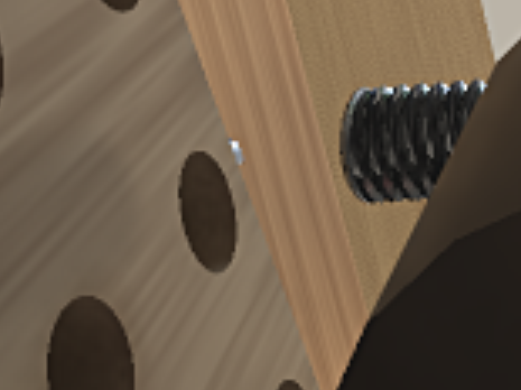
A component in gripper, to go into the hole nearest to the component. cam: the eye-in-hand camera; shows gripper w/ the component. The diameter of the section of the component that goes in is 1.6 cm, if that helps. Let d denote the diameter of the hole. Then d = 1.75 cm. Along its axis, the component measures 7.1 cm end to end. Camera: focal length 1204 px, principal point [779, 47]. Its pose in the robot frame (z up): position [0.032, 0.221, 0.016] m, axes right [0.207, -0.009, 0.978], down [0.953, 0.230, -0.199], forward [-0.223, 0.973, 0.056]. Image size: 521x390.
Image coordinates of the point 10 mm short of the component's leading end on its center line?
[436, 140]
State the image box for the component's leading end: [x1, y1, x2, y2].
[339, 91, 382, 200]
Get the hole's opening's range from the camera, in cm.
18.8 cm
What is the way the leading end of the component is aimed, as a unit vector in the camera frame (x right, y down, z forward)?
[-1.00, 0.07, 0.04]
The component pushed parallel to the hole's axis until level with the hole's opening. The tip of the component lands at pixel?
[169, 184]
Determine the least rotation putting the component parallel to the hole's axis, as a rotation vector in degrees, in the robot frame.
[-4, -9, 0]
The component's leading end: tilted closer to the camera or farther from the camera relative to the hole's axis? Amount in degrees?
farther, 5 degrees
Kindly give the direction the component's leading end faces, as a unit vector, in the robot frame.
[-0.15, 0.07, -0.99]
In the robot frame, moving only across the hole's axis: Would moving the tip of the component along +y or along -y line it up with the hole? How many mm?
+y, 11.0 mm
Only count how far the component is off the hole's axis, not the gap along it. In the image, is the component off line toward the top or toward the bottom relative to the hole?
Toward the top
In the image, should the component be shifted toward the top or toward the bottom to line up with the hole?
Toward the bottom
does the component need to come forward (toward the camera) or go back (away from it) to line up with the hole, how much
back, 10.3 mm
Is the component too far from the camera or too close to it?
Too close to the camera, by 10.3 mm.
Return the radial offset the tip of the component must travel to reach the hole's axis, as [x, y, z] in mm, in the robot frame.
[2.5, 11.0, 0.0]
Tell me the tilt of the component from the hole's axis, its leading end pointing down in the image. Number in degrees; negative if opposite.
-8
